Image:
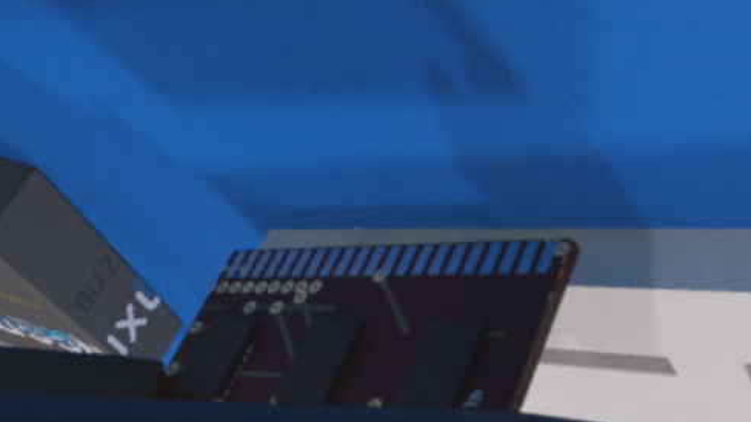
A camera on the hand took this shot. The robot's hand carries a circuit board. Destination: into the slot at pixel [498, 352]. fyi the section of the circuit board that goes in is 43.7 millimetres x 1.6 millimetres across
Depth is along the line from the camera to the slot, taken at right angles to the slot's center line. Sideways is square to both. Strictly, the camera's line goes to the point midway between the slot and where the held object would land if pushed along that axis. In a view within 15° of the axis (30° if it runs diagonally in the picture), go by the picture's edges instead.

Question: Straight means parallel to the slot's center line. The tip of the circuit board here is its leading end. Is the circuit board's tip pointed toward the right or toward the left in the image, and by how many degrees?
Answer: Toward the left, 1.8°
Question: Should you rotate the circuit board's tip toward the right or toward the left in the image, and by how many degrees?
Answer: Toward the right, 1.8°
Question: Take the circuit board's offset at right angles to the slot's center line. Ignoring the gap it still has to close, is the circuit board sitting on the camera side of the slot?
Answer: Yes
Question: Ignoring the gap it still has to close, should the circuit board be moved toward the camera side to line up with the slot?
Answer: No
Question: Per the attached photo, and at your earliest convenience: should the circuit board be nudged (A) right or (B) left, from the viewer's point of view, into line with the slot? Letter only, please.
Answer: A
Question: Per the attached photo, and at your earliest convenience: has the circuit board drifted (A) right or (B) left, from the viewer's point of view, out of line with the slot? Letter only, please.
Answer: B
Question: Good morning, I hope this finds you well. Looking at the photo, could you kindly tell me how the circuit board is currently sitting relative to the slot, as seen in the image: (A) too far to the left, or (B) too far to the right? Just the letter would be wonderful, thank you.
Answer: A
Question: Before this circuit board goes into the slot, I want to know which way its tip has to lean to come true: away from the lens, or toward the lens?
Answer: Toward the lens
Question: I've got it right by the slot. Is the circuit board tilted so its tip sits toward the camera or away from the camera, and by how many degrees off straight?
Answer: Tip away from the camera, 2.0°
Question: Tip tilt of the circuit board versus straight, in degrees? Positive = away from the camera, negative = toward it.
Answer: +2.0°
